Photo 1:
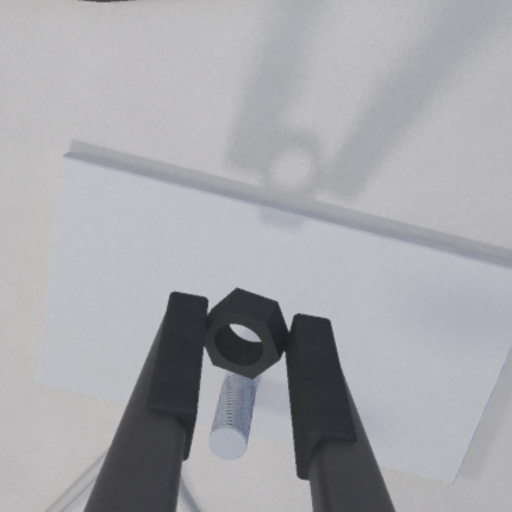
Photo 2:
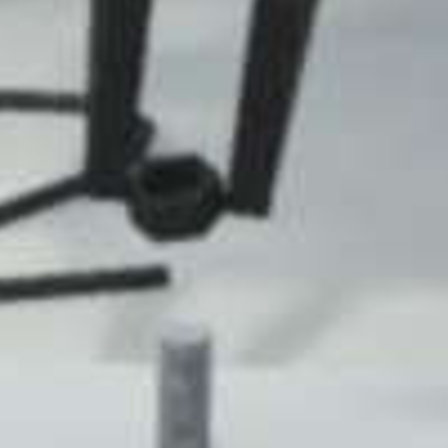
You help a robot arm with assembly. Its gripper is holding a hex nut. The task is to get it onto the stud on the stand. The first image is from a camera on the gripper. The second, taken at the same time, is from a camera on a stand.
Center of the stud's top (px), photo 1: (227, 444)
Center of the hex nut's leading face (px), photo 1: (251, 321)
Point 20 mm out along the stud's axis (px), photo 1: (217, 495)
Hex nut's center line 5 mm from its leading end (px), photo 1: (243, 335)
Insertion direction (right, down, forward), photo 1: [0.07, -0.41, 0.91]
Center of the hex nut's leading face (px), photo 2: (179, 217)
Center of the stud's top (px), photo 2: (185, 331)
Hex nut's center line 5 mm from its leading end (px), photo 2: (174, 195)
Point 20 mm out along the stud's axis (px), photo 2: (188, 223)
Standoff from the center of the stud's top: 7.1 mm
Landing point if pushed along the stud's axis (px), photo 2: (178, 253)
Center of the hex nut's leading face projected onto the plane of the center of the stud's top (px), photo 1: (253, 308)

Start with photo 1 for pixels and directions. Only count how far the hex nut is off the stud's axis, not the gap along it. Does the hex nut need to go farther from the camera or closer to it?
Farther from the camera, by 37.4 mm.

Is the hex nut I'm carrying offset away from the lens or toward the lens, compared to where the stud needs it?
It's offset toward the lens.

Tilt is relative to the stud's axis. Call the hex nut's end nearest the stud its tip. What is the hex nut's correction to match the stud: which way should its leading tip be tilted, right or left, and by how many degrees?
Left, 11 degrees

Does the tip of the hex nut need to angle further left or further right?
Further left

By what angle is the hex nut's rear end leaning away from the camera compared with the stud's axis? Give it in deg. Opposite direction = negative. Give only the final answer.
15

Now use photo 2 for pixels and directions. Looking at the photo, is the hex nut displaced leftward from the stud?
Yes

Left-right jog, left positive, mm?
-1.8 mm

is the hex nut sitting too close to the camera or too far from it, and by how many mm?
too far from the camera, 37.4 mm

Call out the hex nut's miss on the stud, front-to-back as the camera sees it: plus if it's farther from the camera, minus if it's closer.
+37.4 mm
